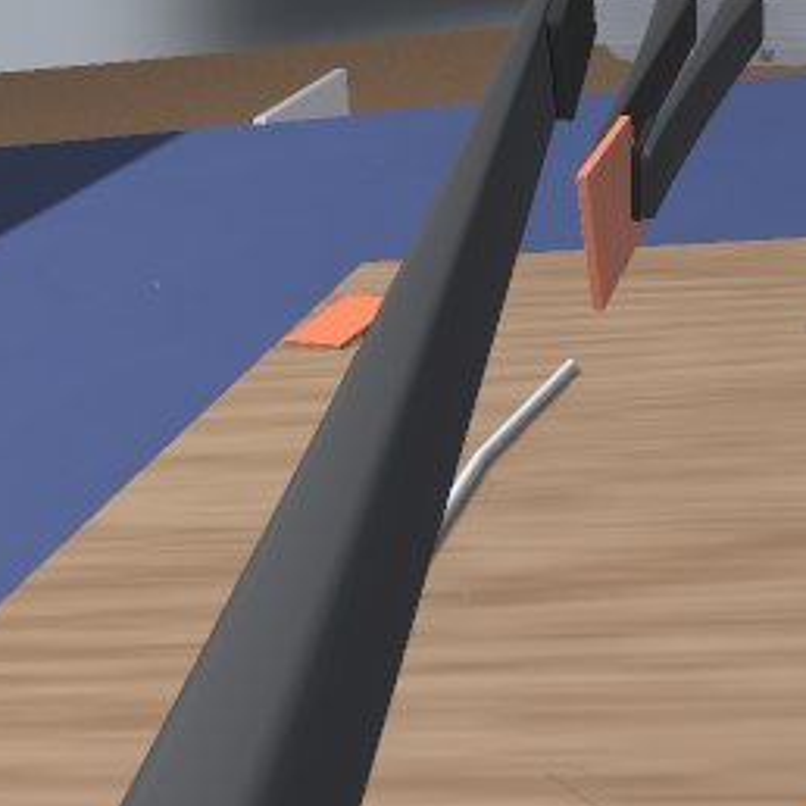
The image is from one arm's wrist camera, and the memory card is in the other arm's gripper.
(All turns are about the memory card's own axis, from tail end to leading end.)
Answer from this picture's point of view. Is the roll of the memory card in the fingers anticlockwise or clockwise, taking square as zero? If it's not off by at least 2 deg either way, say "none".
anticlockwise

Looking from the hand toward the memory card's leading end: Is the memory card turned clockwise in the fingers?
yes

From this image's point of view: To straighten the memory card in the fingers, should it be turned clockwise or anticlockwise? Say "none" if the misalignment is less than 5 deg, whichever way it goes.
clockwise
